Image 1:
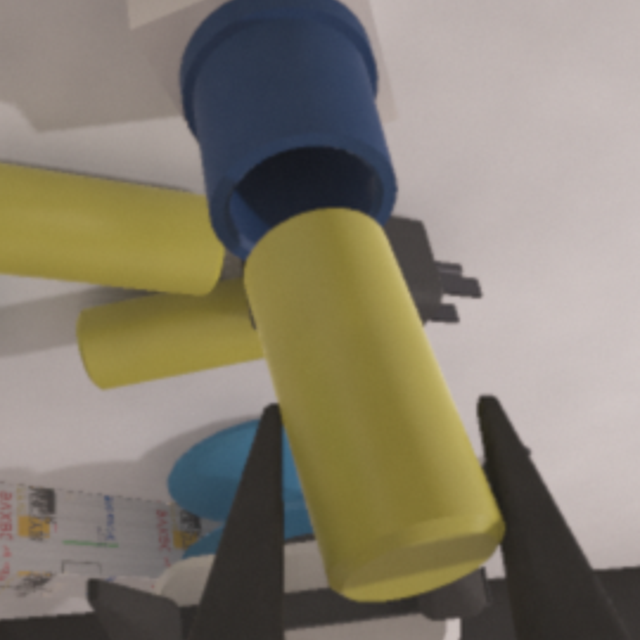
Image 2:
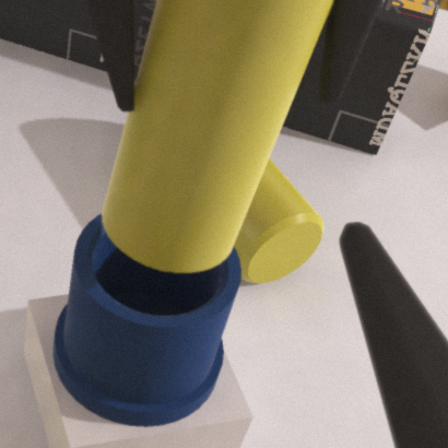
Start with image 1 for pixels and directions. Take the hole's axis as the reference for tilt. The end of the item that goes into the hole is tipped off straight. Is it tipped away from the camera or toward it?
away
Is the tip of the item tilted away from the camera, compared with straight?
Yes
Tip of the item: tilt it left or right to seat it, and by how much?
Right by 6°
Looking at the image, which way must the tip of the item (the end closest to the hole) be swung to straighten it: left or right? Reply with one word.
right
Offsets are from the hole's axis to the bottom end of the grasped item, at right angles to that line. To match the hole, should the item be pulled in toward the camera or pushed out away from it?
Pulled in
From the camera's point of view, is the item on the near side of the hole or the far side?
The far side.
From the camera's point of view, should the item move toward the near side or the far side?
Toward the near side.
